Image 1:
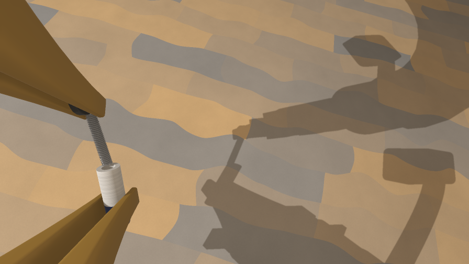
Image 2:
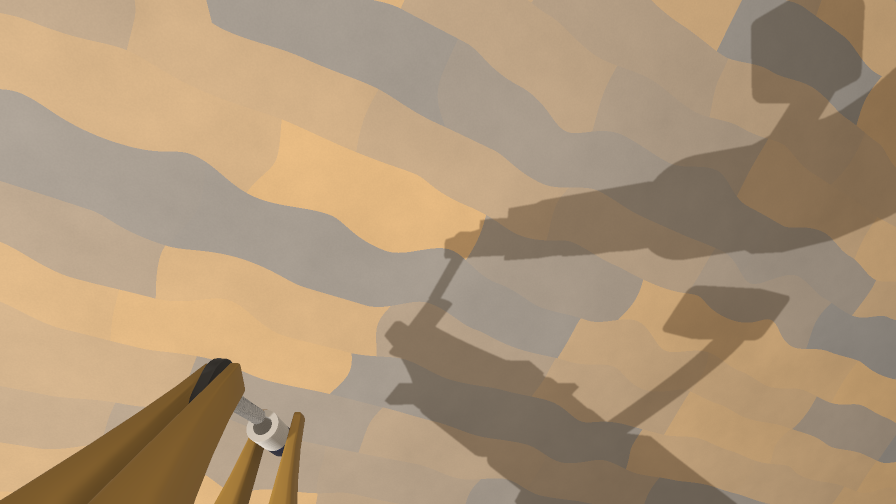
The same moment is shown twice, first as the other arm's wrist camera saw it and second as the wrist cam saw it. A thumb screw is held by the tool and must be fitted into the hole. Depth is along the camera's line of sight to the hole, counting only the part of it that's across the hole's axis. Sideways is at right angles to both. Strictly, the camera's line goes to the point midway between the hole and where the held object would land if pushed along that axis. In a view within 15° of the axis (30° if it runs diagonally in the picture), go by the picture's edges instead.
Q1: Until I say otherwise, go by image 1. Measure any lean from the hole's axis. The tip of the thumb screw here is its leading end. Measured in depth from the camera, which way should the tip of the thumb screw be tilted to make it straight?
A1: Away from the camera

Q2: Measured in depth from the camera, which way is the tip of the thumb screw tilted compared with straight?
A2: Toward the camera

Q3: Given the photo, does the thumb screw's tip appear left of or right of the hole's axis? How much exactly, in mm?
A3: left, 0.2 mm

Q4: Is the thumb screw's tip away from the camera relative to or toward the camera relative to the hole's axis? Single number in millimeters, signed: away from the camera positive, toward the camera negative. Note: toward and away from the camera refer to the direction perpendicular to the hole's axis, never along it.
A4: 3.3

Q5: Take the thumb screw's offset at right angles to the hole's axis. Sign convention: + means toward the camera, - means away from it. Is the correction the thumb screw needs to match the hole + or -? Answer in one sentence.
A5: The correction is +.
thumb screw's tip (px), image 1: [107, 164]
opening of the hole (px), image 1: [108, 167]
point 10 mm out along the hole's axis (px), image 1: [104, 148]
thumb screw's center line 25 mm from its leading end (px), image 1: [91, 117]
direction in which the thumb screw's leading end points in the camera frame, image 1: [0.13, 0.95, 0.27]
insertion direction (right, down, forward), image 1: [0.00, 0.96, 0.28]
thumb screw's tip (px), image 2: [258, 417]
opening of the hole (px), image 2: [262, 425]
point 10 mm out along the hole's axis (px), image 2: [254, 419]
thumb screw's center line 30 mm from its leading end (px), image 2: [217, 391]
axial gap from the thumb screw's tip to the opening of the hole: 0.4 mm
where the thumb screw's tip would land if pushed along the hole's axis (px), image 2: [259, 417]
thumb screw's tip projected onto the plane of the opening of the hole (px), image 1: [107, 164]
